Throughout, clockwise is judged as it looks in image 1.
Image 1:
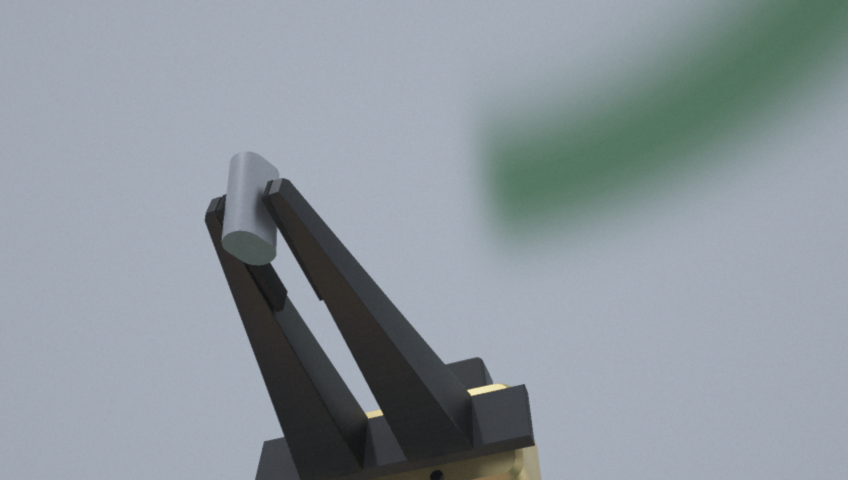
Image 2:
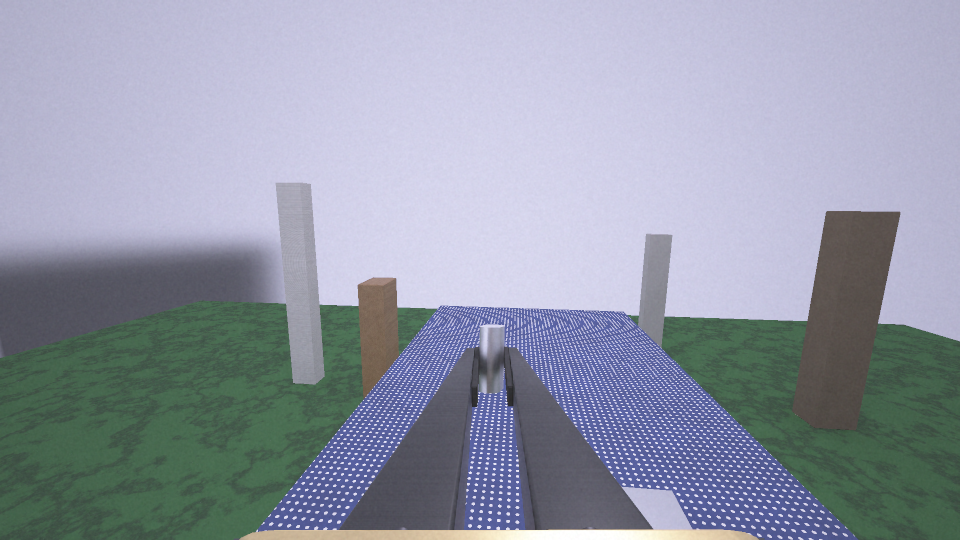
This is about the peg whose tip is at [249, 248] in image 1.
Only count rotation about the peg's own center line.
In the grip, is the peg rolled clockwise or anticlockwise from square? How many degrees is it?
16° anticlockwise
